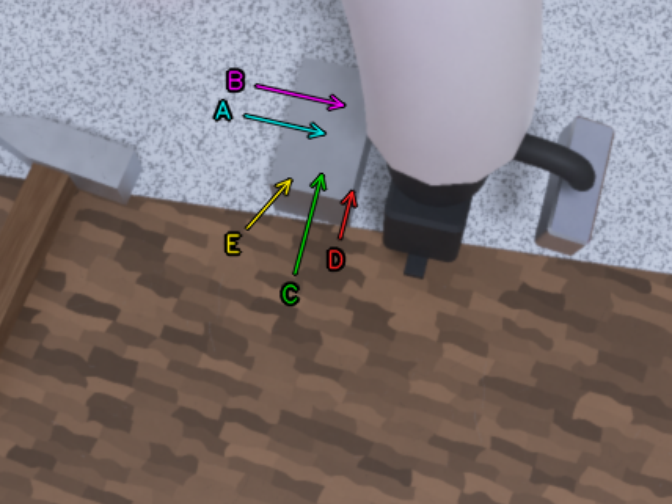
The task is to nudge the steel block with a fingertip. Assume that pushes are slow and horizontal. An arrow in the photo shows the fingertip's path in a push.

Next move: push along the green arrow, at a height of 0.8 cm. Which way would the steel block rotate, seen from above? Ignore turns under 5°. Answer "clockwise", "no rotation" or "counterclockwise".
no rotation
